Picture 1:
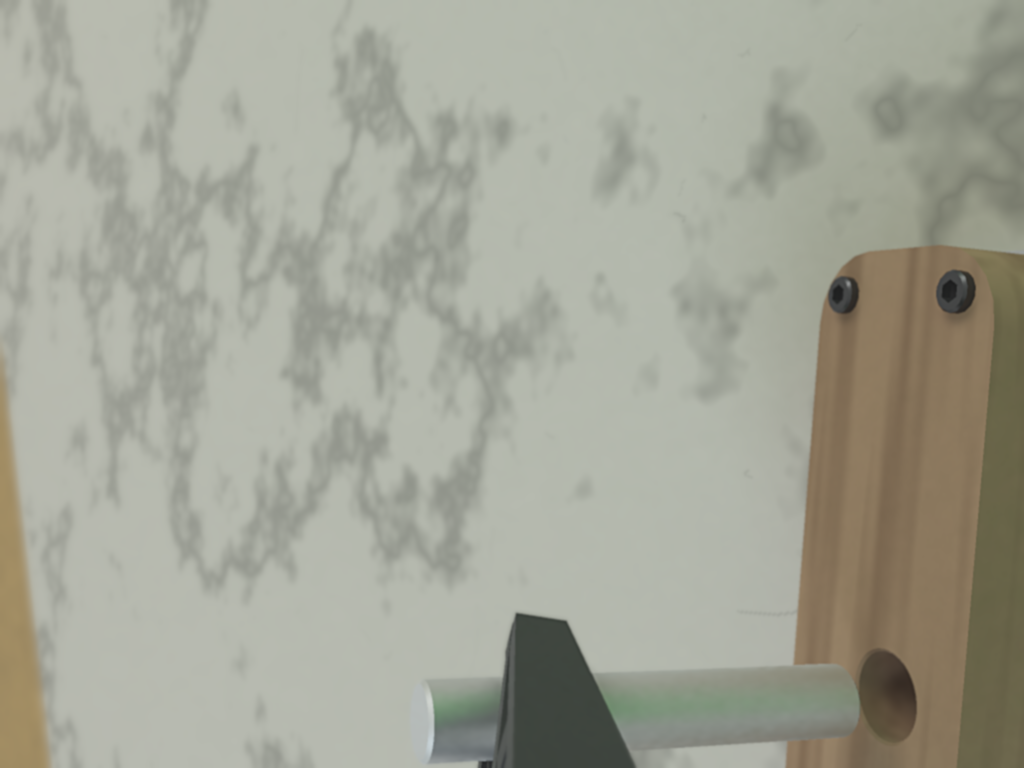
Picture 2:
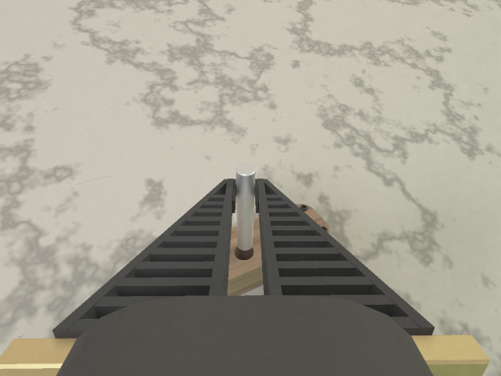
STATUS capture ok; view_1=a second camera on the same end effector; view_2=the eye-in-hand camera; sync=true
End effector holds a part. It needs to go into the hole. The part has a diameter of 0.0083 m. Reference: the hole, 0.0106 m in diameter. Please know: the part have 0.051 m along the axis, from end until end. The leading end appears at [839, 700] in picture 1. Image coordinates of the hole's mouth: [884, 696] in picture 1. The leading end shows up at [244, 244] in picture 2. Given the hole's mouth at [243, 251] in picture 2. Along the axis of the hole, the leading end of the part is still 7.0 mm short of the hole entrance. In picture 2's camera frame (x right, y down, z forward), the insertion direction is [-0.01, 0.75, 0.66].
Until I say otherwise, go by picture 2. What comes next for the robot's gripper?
It's lined up and straight, so push it straight in.
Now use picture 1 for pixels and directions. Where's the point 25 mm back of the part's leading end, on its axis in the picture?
[647, 709]
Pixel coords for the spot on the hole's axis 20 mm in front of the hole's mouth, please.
[738, 704]
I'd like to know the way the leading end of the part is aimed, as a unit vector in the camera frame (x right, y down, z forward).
[0.94, 0.06, 0.33]
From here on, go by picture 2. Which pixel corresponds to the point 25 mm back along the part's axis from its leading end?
[245, 211]
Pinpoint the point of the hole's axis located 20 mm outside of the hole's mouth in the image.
[243, 227]
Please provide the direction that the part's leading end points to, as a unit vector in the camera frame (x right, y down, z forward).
[-0.02, 0.75, 0.66]
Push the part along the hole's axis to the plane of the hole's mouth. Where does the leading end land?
[244, 252]
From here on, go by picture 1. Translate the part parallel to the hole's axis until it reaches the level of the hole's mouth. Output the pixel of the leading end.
[889, 697]
